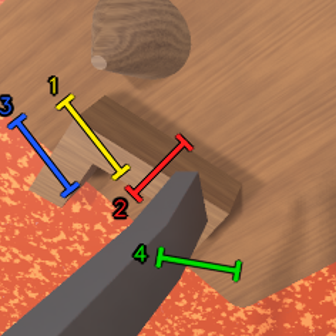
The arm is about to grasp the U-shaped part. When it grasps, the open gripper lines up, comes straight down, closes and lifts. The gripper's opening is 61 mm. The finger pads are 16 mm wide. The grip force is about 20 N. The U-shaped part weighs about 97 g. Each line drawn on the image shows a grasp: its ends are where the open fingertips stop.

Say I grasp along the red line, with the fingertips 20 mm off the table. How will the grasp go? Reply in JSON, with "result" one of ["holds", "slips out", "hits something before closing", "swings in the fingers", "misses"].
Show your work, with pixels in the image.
Open fingertips: (133, 193) and (184, 142)
Way in: clear.
The fingers overlap it by 13 mm from their tips.
Width at the pads: 24 mm
Once gripped, the pads press on it head-on.
Weight: about 97 g
Center of mass: (146, 179), 16 mm horizontally from the middle of where it's gripped
The pads can hold that.
Answer: {"result": "holds"}
